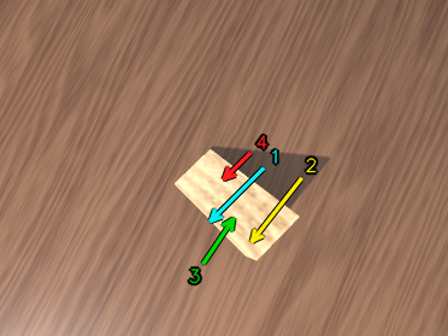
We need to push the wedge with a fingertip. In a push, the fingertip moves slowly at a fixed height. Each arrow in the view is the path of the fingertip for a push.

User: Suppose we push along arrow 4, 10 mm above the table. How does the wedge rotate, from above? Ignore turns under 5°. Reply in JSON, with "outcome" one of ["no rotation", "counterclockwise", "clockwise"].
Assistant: {"outcome": "counterclockwise"}
